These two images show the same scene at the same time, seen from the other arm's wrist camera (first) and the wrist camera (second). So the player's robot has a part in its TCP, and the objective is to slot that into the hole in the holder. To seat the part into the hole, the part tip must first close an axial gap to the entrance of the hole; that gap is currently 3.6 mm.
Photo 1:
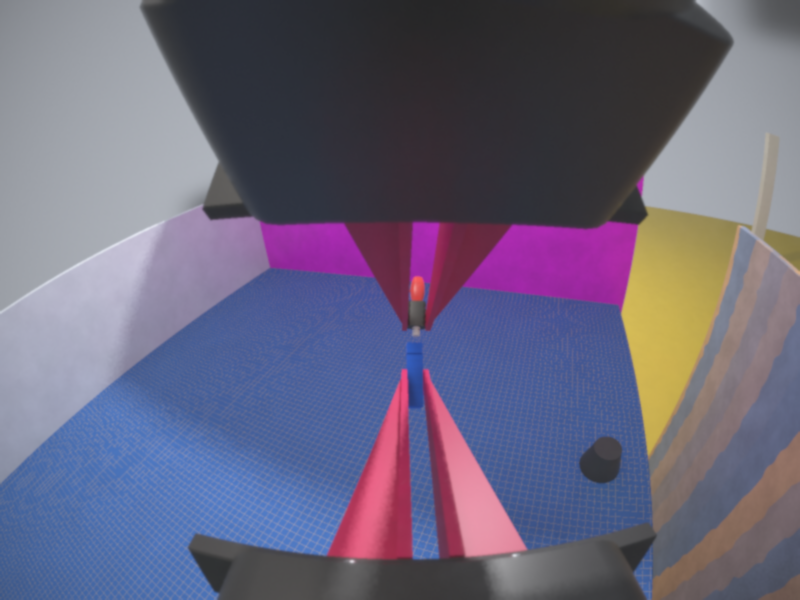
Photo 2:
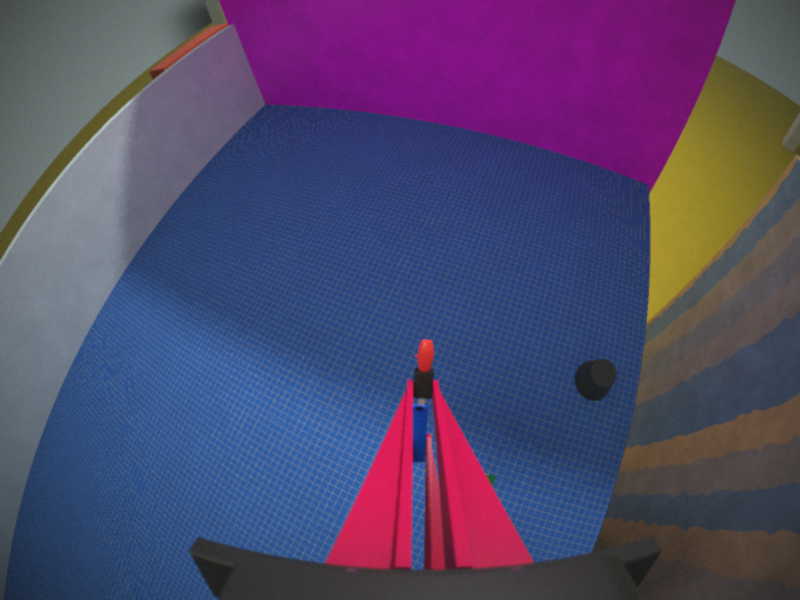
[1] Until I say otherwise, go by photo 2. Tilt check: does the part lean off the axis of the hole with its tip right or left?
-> left
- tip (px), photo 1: [415, 336]
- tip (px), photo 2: [421, 404]
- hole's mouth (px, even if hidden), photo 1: [414, 344]
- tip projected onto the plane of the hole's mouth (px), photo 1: [416, 342]

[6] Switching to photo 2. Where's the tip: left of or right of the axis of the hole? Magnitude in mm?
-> right, 0.8 mm

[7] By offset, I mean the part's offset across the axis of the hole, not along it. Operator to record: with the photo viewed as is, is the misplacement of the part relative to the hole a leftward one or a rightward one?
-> Rightward
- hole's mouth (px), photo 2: [419, 408]
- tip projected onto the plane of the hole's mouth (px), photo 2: [421, 410]

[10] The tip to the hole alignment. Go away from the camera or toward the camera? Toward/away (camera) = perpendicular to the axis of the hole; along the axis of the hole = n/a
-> away

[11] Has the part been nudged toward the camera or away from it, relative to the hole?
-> Toward it
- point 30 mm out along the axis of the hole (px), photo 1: [413, 291]
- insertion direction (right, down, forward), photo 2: [-0.01, 0.98, 0.21]

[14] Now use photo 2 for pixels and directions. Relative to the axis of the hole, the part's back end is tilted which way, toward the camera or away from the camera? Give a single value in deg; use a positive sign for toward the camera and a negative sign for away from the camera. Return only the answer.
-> -2

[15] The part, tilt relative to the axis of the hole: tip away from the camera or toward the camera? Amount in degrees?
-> toward, 2°

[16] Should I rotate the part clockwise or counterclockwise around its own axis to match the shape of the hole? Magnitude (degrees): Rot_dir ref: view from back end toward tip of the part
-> Hard to tell from this view: probably between 23° clockwise and 37° counterclockwise. A closer look or another angle would help.
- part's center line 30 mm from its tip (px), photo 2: [426, 348]
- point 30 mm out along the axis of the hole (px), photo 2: [421, 353]
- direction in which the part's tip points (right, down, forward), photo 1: [-0.05, 0.92, -0.39]
